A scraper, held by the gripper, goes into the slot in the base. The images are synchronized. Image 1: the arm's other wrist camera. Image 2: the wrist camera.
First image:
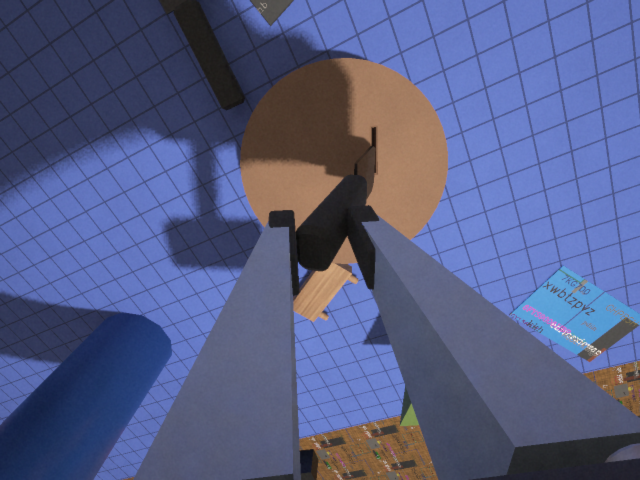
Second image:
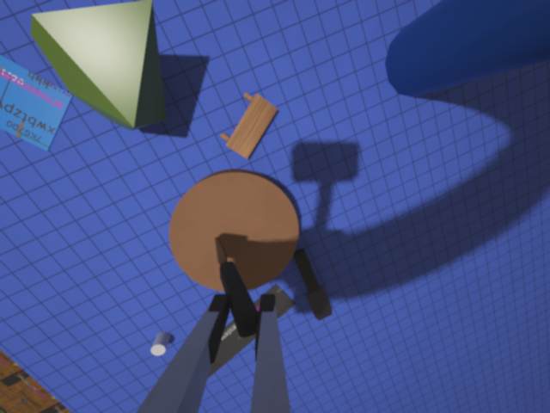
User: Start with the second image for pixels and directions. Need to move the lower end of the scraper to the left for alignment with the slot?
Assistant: No
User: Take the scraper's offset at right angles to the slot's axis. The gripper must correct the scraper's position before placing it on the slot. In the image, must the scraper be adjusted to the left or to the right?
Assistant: To the right
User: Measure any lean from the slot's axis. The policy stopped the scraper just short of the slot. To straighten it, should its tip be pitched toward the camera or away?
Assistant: Its tip should be pitched toward the camera.
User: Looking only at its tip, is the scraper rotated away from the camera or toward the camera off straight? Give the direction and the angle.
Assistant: Away from the camera, 3°
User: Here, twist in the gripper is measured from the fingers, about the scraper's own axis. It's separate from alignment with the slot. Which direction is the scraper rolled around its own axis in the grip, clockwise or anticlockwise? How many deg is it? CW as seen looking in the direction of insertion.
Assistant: 0 deg
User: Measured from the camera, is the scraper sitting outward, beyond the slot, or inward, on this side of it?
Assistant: Inward
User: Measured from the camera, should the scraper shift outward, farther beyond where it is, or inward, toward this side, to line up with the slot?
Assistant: Outward
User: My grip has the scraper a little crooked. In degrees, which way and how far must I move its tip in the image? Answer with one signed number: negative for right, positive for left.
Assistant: -13°
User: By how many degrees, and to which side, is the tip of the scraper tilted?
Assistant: 13° to the left
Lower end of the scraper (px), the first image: [374, 165]
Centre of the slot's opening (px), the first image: [373, 151]
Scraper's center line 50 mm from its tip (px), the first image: [353, 193]
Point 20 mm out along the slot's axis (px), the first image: [375, 159]
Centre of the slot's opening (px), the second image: [218, 250]
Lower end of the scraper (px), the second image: [217, 246]
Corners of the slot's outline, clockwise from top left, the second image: [215, 238], [218, 238], [221, 262], [218, 263]
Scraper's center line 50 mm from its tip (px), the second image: [228, 273]
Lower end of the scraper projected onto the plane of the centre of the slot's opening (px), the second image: [217, 244]
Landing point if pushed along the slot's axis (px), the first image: [373, 163]
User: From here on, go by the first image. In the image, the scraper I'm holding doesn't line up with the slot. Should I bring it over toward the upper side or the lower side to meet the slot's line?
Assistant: upper
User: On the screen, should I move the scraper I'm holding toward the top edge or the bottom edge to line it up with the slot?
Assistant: top
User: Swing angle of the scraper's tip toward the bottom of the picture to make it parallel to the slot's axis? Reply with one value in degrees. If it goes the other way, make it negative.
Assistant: 1
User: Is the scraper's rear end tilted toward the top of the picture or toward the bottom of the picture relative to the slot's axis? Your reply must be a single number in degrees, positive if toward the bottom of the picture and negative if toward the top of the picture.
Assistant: 1
